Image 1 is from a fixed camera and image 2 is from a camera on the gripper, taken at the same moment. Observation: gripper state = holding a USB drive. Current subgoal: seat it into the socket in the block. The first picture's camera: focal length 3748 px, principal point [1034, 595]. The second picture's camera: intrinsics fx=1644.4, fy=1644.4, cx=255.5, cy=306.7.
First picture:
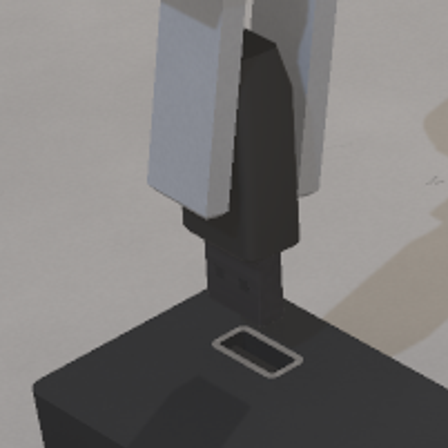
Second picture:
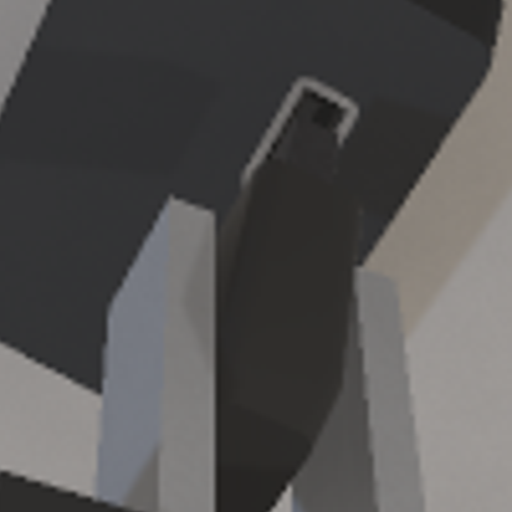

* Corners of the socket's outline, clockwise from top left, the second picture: [305, 86], [348, 109], [292, 204], [250, 181]
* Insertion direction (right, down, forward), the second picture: [0.21, -0.53, 0.82]
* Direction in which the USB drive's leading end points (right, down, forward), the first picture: [-0.07, 0.83, 0.56]
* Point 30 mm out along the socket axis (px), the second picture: [231, 310]
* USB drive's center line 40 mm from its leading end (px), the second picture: [238, 449]
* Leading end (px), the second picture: [290, 172]
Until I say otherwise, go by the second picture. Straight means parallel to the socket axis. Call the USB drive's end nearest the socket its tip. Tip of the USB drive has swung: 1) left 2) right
1
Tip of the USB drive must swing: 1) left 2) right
2
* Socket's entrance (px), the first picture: [257, 351]
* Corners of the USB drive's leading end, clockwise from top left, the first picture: [207, 298], [231, 287], [285, 317], [260, 328]
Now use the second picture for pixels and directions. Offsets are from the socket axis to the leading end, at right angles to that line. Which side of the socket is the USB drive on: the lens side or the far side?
the lens side
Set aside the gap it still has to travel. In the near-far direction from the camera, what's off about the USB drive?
It's too near the camera.
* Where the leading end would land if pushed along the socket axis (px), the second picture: [304, 137]
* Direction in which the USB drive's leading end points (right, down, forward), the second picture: [0.11, -0.58, 0.81]
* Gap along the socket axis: 7.2 mm
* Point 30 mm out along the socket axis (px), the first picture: [229, 177]
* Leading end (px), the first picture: [245, 307]
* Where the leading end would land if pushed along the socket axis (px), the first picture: [252, 348]
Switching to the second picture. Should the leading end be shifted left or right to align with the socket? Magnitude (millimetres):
Left, 0.2 mm
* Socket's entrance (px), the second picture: [298, 146]
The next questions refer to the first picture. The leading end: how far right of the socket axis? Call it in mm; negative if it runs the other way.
-0.6
